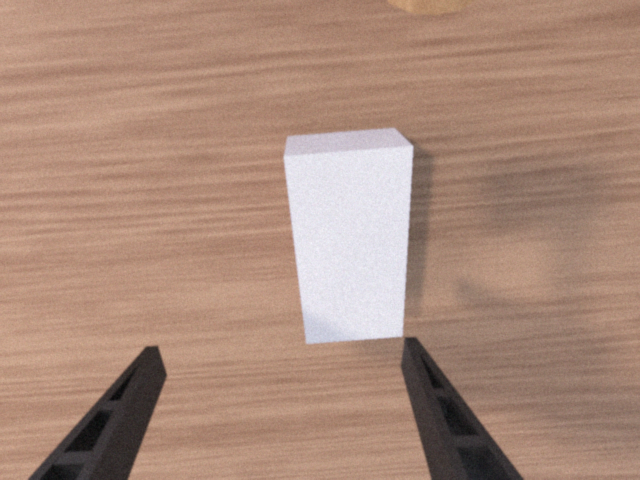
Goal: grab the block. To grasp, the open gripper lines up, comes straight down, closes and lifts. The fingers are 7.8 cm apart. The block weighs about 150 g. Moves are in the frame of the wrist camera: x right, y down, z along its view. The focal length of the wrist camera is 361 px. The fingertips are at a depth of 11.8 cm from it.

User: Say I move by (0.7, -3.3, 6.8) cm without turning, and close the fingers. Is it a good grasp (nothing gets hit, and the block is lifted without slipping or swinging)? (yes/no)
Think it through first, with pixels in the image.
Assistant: Open fingertips: (235, 252) and (386, 248)
Their height above the table: 1.1 cm
Way in: a finger hits the block at (402, 282).
Answer: no
